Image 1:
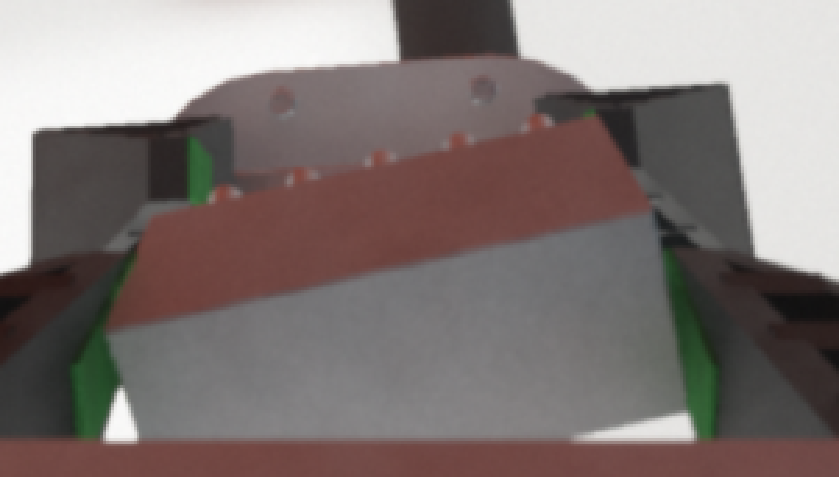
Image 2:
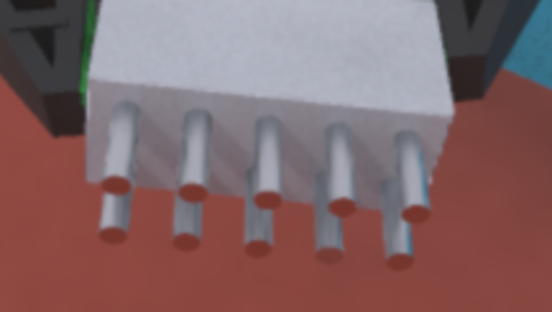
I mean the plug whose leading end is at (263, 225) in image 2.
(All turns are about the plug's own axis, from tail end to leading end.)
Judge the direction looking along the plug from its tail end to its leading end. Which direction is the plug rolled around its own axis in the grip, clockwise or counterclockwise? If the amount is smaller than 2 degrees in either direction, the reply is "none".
counterclockwise
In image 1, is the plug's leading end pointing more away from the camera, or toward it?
away
